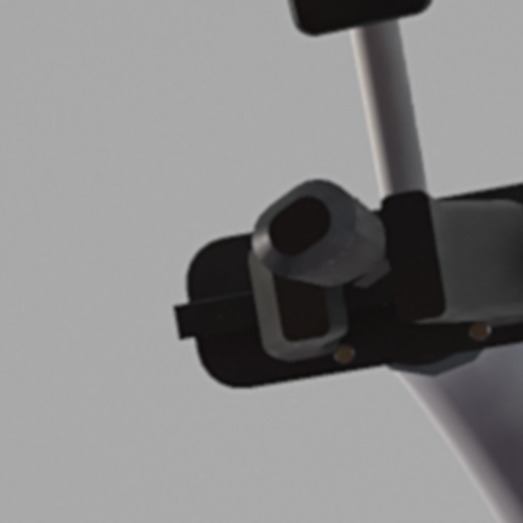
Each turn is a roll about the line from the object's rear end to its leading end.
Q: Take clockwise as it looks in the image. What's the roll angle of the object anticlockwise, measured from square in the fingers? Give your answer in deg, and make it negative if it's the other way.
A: 26
